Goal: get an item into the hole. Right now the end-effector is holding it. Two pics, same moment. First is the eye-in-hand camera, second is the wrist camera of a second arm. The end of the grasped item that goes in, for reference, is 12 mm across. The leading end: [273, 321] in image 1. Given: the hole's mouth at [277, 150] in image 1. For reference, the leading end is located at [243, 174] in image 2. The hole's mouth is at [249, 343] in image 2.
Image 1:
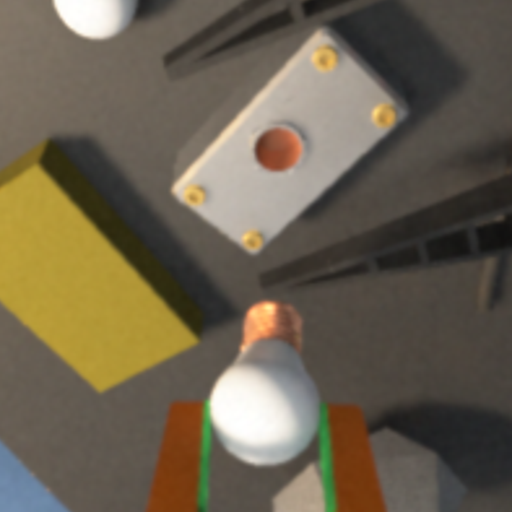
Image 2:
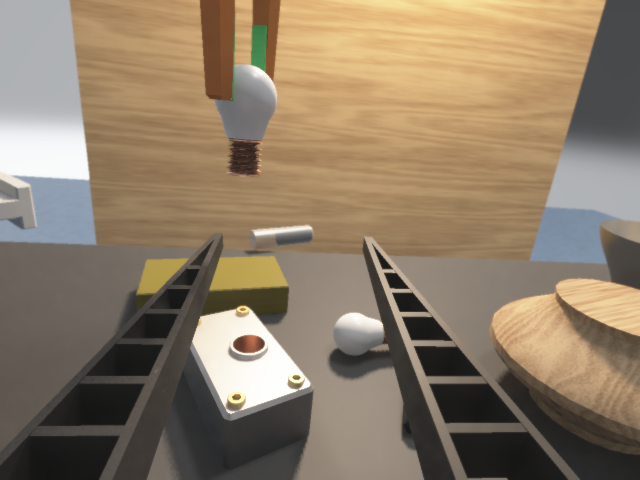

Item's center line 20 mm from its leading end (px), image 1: [267, 390]
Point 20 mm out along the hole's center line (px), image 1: [279, 188]
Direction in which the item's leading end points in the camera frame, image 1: [0.08, -0.70, 0.71]
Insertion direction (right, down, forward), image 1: [0.00, -0.69, 0.73]
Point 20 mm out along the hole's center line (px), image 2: [250, 298]
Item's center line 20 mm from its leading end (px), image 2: [245, 114]
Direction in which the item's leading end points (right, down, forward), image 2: [-0.08, 0.96, 0.25]
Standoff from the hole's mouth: 66.0 mm
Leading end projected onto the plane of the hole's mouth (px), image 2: [239, 338]
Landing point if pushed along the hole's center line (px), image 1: [270, 167]
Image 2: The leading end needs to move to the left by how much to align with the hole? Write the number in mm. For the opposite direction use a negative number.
-3.8
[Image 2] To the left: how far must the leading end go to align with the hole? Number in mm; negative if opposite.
-3.8
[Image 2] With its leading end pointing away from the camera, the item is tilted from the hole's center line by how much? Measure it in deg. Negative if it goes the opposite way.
-5
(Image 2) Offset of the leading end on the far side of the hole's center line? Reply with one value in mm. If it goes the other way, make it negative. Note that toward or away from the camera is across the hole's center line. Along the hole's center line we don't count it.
3.9
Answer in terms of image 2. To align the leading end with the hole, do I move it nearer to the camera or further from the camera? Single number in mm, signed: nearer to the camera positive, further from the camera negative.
3.9
